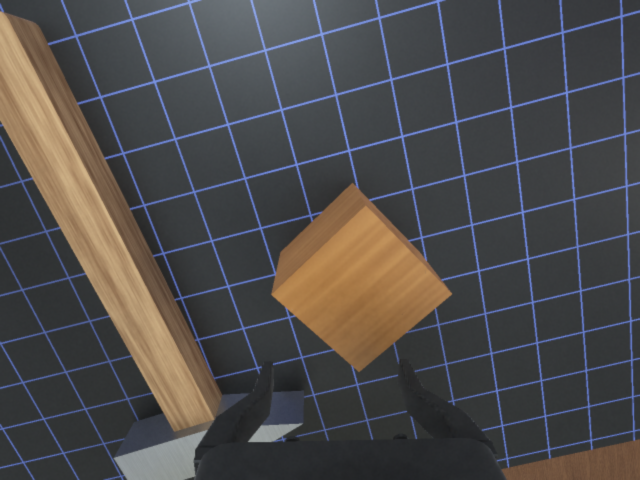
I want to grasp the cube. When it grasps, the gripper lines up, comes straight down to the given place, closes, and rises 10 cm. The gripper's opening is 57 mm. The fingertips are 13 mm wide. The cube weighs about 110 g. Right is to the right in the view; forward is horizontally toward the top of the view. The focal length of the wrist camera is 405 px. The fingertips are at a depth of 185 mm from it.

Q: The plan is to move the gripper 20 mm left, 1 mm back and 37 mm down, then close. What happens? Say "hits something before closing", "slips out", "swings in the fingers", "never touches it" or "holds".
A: hits something before closing

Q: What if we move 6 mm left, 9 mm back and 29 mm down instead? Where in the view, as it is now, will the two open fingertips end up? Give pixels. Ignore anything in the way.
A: (266, 354) and (373, 352)

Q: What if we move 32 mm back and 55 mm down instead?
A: (283, 363) and (376, 361)

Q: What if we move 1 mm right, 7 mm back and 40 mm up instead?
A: (267, 456) and (421, 453)

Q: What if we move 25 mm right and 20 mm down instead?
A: (327, 348) and (439, 346)
